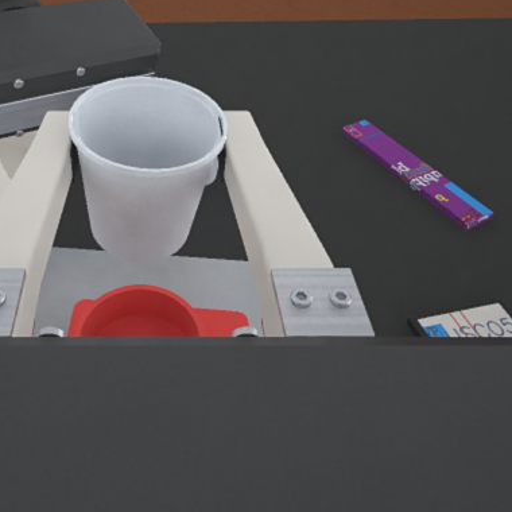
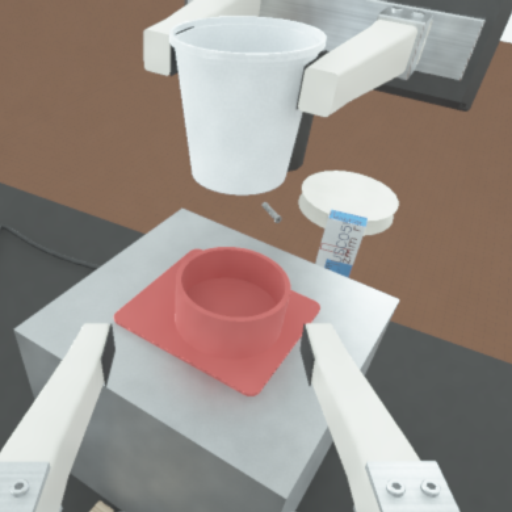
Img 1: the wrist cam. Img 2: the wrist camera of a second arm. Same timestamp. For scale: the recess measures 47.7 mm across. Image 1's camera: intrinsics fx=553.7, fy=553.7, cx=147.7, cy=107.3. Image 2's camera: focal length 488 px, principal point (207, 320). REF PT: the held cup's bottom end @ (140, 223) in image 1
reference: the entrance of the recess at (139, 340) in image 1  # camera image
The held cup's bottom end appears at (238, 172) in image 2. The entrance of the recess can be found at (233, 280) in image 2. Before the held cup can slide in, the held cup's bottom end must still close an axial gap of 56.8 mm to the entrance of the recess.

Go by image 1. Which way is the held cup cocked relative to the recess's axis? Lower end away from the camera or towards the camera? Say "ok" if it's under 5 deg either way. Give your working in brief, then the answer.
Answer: Lower end at (140, 223)
30 mm back along its center line: (145, 156)
If it were straight, that would be at (139, 155)
The difference has a component of 0.5 px towards the camera
At about 2.04 px/mm, that's 0.5 / 2.04 = 0.2 mm
Its upper end leans asin(0.2 / 30) = 0° that way
Answer: ok
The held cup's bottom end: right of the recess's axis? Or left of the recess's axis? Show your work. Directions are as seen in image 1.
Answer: Lower end at (140, 223), recess at (139, 340)
Gap along the axis ≈ 56.8 mm
Pushed straight in, it lands at (141, 322)
Its miss has a component of 2.0 px right
Scale that way ≈ 2.51 px/mm
Offset = 2.0 / 2.51 = 0.8 mm
Answer: right
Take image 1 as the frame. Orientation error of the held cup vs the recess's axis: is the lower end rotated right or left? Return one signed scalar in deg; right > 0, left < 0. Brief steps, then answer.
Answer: Lower end at (140, 223)
30 mm back along its center line: (145, 156)
If it were straight, that would be at (139, 155)
The difference has a component of 6.0 px right
At about 3.18 px/mm, that's 6.0 / 3.18 = 1.9 mm
Its upper end leans asin(1.9 / 30) = 4° that way, so its lower end points left
Answer: -4
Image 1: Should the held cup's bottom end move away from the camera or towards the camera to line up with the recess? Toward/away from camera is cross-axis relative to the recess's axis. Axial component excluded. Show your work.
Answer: Image 1: lower end at (140, 223), recess at (139, 340)
Image 2: lower end at (238, 172), recess at (233, 280)
Let g be the gap along the axis, d the offset away from image 1's camera, and s the offset to the right in image 1
s ≈ 0.8 mm
In image 1 it looks 37.2 mm out along the axis: 0.54 g + 0.84 d = 37.2
In image 2 it looks 39.4 mm out along the axis: 0.77 g - 0.6 d + 0.21 s = 39.4
Solving: g = 56.9 mm, d = 7.7 mm
Answer: towards
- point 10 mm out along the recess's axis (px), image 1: (139, 324)
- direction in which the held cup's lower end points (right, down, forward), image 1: [-0.06, 0.82, 0.57]
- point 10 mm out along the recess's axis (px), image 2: (235, 263)
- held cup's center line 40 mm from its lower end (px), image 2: (246, 50)
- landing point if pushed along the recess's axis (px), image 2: (224, 290)
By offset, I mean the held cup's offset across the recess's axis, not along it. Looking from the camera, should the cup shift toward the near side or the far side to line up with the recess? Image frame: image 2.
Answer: Far side
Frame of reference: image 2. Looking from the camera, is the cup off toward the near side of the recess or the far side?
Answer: Near side
